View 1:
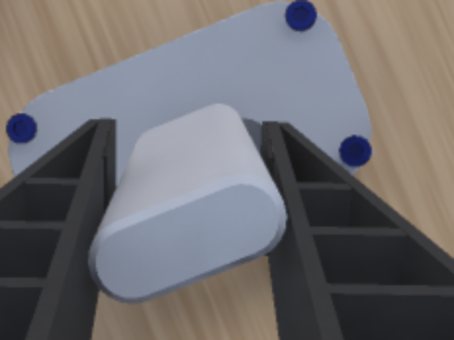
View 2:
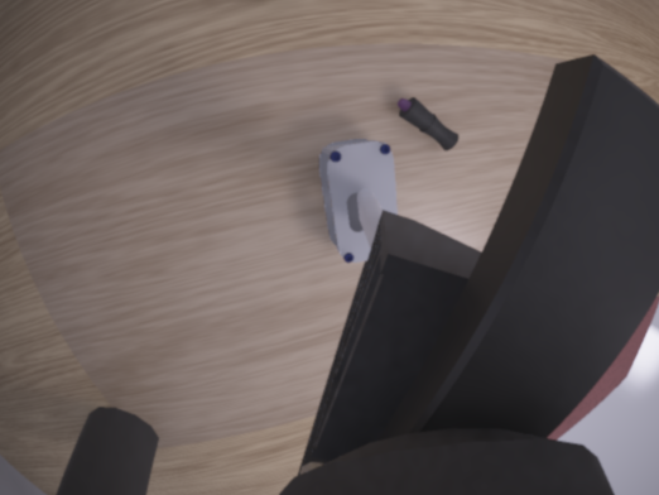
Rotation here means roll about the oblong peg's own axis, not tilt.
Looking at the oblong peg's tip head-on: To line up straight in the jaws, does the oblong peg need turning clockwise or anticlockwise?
Anticlockwise

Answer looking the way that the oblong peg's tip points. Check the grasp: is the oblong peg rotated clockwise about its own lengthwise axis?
No

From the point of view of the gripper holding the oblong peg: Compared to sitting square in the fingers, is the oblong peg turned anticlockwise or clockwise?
Anticlockwise

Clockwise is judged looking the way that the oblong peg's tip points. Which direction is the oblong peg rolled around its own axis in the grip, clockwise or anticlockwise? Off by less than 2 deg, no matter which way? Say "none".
Anticlockwise
